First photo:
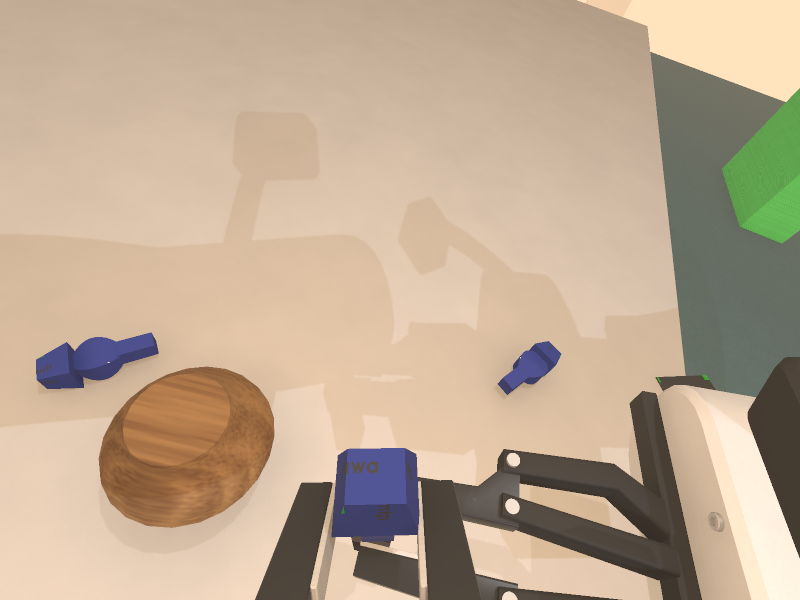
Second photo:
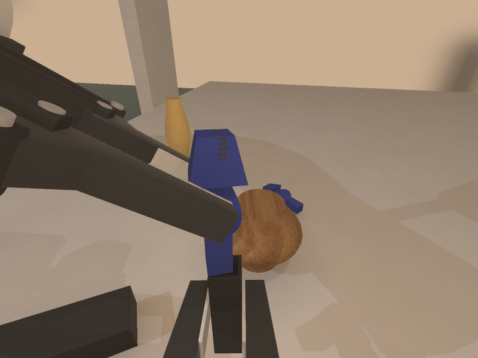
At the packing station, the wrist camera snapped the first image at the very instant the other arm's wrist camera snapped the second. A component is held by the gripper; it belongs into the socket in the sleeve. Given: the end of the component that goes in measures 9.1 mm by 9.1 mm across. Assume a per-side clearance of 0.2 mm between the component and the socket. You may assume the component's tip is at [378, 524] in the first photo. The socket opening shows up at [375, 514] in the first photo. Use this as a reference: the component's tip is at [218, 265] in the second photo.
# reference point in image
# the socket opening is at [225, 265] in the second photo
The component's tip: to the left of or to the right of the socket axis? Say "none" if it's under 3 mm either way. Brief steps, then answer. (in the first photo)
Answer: Tip at [378, 524], socket at [375, 514]
Gap along the axis ≈ 1.3 mm
Pushed straight in, it lands at [378, 524]
Its miss has a component of 3.2 px to the right
Scale that way ≈ 3.32 px/mm
Offset = 3.2 / 3.32 = 1.0 mm
=> none
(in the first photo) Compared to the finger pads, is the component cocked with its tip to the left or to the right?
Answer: Left
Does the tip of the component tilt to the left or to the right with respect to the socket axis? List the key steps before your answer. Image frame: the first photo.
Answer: Tip at [378, 524]
30 mm back along its center line: [377, 499]
If it were straight, that would be at [380, 502]
The difference has a component of 3.9 px to the left
At about 4.21 px/mm, that's 3.9 / 4.21 = 0.9 mm
Its tail end leans asin(0.9 / 30) = 2° that way, so its tip points to the right
=> Right
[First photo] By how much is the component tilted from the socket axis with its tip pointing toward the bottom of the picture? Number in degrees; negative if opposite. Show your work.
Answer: Tip at [378, 524]
30 mm back along its center line: [377, 499]
If it were straight, that would be at [380, 502]
The difference has a component of 3.4 px toward the top of the picture
At about 4.65 px/mm, that's 3.4 / 4.65 = 0.7 mm
Its tail end leans asin(0.7 / 30) = 1° that way, so its tip points toward the bottom of the picture
=> 1
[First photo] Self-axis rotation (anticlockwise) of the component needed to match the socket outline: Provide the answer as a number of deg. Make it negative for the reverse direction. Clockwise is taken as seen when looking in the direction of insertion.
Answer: -13
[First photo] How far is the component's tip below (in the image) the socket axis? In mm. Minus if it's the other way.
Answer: 2.6
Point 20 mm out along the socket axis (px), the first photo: [376, 500]
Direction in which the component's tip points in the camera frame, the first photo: [-0.04, 0.64, 0.77]
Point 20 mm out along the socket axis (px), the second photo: [223, 221]
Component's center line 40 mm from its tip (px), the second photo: [214, 164]
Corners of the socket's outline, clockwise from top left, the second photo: [214, 257], [237, 256], [237, 275], [211, 275]
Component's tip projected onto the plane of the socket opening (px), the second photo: [219, 268]
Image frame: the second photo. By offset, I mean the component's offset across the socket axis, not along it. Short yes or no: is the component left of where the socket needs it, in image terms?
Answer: Yes
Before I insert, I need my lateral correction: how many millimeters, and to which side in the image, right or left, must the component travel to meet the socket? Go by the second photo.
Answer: 2.5 mm, right
